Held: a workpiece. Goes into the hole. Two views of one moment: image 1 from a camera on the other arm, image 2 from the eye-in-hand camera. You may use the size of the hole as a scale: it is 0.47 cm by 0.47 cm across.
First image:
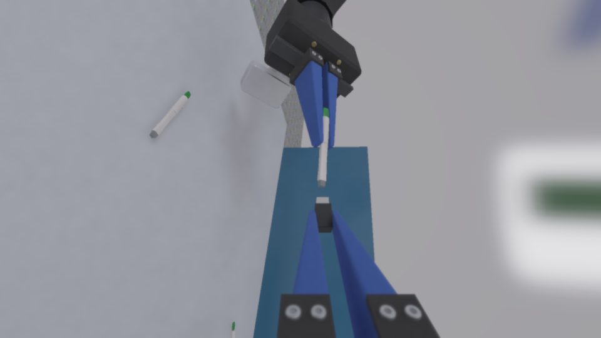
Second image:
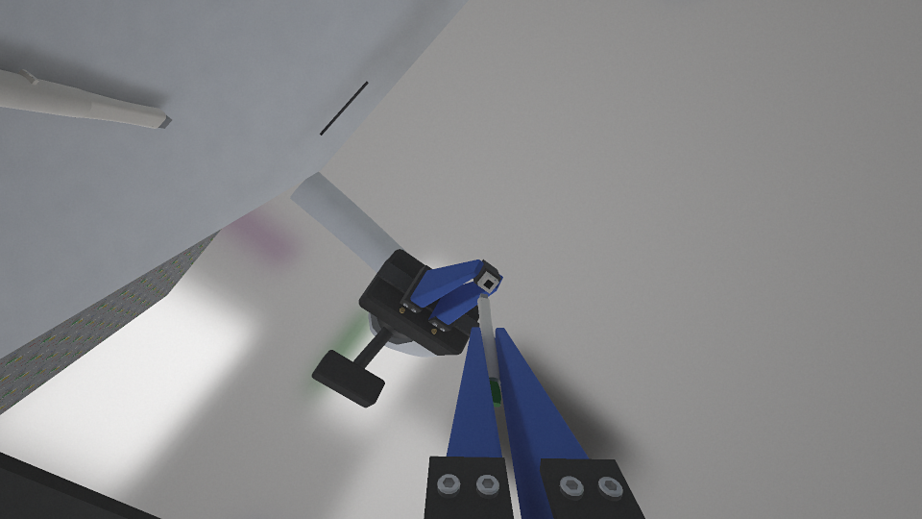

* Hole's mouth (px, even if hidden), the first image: [322, 199]
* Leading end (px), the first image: [321, 186]
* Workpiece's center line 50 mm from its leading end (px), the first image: [324, 132]
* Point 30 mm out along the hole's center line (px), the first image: [320, 167]
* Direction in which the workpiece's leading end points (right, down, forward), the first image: [-0.09, 0.90, -0.42]
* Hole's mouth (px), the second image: [488, 284]
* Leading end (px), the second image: [483, 296]
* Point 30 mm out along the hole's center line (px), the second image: [495, 305]
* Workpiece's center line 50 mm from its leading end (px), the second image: [489, 358]
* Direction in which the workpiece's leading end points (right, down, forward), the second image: [0.00, -0.46, 0.89]
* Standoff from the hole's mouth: 8.1 mm
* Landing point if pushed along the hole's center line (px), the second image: [481, 291]
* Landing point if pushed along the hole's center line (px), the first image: [322, 196]

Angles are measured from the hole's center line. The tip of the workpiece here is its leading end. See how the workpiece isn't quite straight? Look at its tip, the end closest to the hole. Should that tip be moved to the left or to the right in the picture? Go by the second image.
Left

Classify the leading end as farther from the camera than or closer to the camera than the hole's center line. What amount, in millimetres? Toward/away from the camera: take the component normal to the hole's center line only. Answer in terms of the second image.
Farther, 3.2 mm

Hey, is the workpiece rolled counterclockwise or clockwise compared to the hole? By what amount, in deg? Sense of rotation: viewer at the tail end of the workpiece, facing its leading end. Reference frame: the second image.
Unclear from this view: probably between 2.0° clockwise and 34.0° counterclockwise. A closer look or another angle would help.

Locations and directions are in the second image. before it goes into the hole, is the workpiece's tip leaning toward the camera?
yes

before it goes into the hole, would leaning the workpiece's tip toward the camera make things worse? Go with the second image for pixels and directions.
yes

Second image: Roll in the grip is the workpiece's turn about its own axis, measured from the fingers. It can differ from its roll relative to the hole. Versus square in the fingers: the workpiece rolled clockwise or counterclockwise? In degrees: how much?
Can't tell exactly from this view: probably between 43.0° clockwise and 6.0° clockwise. I'd look again from closer, or from another side.

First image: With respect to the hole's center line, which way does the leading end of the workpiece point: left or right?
Left

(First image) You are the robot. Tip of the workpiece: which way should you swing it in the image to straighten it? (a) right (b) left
a
